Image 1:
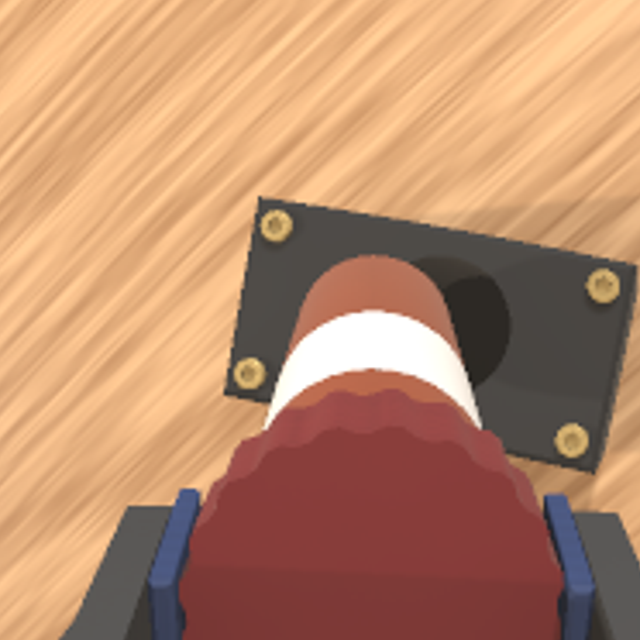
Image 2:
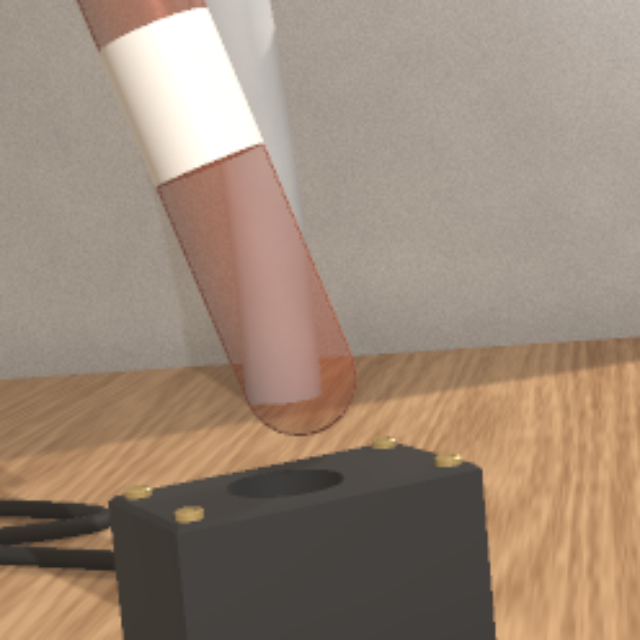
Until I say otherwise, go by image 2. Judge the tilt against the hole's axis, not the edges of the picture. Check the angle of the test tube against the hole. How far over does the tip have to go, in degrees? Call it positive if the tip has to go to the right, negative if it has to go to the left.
-17.3°
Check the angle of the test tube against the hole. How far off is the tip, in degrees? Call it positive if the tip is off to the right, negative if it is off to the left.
+17.3°
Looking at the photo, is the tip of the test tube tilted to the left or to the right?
To the right.
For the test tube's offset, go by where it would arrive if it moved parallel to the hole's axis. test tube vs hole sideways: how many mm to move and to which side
9 mm, left
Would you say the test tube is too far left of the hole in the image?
No
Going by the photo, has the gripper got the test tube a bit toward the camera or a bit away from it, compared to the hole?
A bit away from the camera, 5 mm.
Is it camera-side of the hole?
No.
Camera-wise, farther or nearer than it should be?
Farther
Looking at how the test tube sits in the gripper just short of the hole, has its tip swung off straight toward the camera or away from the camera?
Its tip has swung 3.4° toward the camera.
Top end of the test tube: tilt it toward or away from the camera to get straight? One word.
toward
